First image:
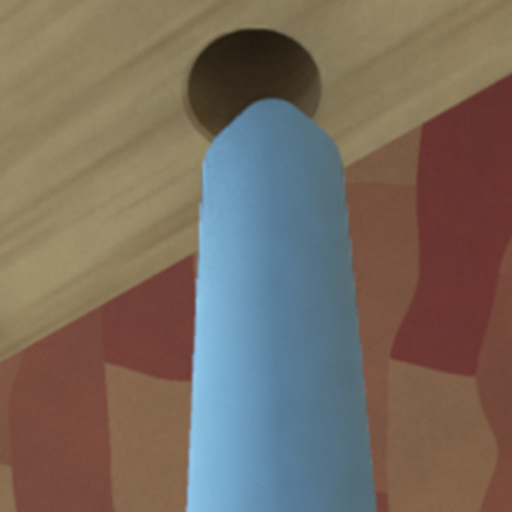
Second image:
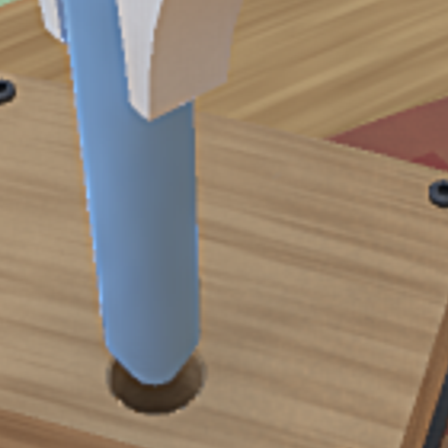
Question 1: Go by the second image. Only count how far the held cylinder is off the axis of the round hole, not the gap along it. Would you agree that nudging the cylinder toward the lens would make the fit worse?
Yes

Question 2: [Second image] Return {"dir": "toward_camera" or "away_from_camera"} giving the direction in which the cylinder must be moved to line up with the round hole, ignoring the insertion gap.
{"dir": "away_from_camera"}

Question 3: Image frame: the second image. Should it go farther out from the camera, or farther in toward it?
Farther out from the camera, 1.9 mm.
